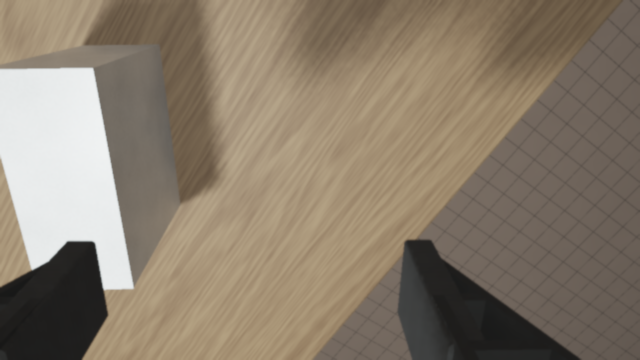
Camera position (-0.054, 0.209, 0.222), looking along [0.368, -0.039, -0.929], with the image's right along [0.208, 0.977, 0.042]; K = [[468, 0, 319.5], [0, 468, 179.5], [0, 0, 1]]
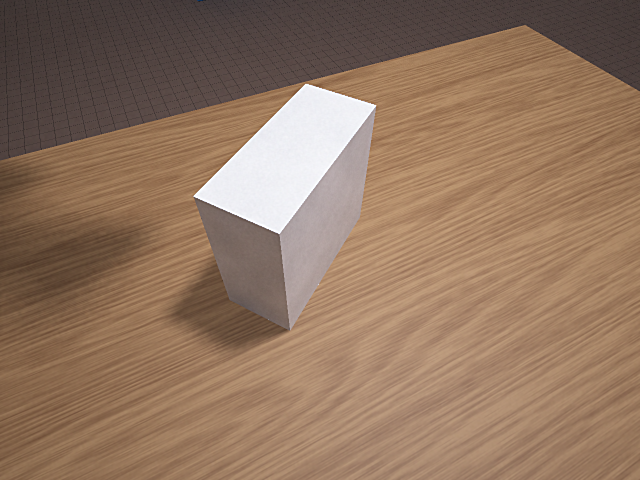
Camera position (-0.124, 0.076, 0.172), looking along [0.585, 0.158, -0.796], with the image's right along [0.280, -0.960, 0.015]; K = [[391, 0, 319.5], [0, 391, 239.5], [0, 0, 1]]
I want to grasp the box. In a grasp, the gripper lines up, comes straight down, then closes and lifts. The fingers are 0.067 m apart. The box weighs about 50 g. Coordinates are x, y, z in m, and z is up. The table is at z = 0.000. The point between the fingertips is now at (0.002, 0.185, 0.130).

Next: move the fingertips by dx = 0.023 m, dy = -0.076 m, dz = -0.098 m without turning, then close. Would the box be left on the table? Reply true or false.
false
